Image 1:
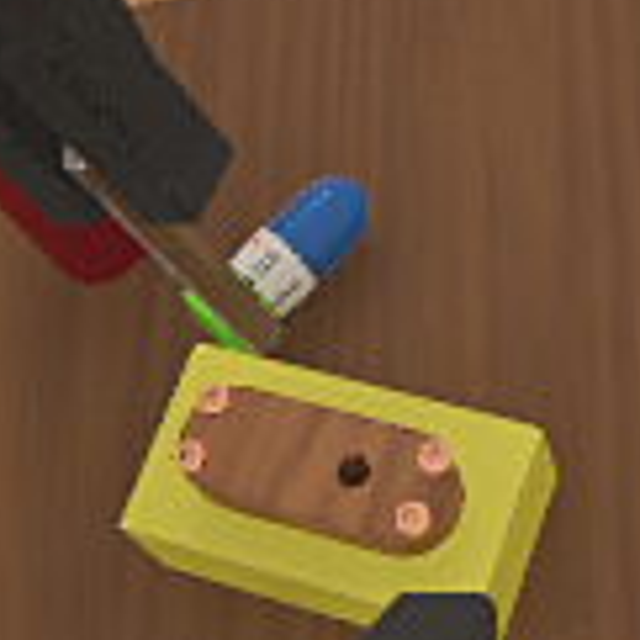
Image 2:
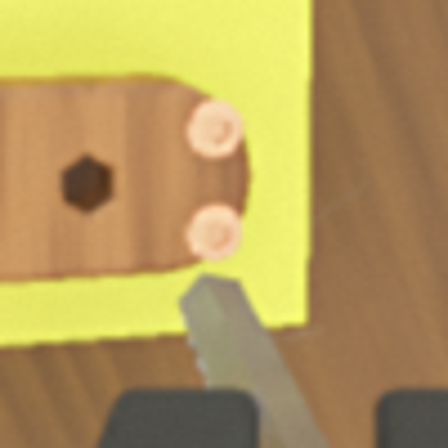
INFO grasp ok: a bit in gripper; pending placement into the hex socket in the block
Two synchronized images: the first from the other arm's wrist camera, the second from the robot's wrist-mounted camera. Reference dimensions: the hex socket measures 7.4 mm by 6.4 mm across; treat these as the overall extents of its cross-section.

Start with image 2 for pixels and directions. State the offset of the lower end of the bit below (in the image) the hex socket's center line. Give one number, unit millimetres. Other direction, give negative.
0.0
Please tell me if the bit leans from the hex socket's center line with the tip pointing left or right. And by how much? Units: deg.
7 deg right
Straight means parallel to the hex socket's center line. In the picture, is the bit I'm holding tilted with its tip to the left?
No
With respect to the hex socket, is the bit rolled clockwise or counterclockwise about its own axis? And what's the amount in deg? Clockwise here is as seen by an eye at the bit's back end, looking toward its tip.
17 deg counterclockwise
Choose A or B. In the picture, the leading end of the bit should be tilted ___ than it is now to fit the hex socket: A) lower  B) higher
A
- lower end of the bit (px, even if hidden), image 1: [265, 337]
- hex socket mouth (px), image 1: [353, 470]
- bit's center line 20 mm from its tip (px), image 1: [210, 280]
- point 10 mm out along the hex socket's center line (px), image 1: [340, 451]
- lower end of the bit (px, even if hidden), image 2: [212, 305]
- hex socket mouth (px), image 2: [88, 186]
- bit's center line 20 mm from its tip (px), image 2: [246, 378]
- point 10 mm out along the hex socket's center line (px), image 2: [106, 202]
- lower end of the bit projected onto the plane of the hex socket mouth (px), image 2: [89, 186]
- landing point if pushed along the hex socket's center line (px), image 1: [353, 471]
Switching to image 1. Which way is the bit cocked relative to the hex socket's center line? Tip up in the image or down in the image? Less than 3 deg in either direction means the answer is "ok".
ok
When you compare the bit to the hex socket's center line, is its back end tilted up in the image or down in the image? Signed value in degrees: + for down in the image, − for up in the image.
1
